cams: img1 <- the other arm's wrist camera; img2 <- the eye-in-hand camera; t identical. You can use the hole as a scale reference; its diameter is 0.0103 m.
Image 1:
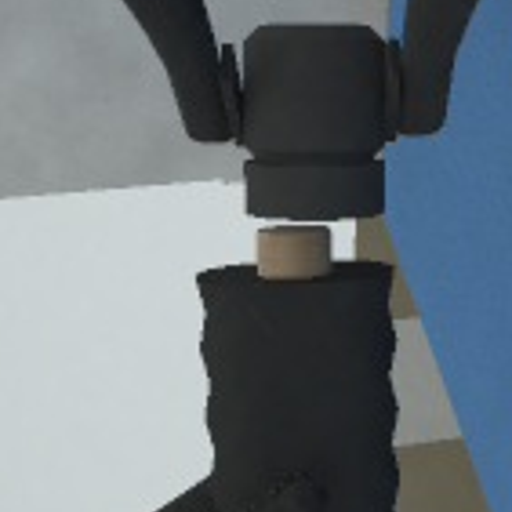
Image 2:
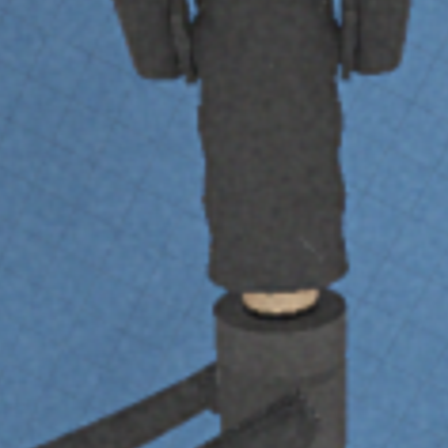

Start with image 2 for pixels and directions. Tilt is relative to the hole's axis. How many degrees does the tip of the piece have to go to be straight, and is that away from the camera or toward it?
2°, away from the camera
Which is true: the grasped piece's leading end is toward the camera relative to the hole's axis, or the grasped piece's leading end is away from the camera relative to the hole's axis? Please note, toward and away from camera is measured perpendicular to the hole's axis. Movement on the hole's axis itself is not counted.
Toward
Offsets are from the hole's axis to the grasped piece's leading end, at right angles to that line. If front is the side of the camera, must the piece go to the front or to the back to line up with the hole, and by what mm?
To the back, 3 mm.
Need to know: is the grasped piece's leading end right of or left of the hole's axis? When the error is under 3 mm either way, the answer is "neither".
neither
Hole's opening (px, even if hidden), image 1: (314, 211)
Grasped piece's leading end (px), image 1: (293, 228)
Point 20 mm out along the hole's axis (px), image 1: (315, 360)
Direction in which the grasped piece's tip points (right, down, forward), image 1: [-0.04, -0.99, -0.10]
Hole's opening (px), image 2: (279, 305)
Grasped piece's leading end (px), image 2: (280, 298)
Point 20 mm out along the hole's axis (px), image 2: (275, 165)
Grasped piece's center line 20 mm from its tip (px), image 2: (272, 152)
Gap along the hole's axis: 2 mm
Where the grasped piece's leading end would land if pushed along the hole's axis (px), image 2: (280, 313)
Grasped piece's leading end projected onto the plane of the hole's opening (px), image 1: (293, 211)
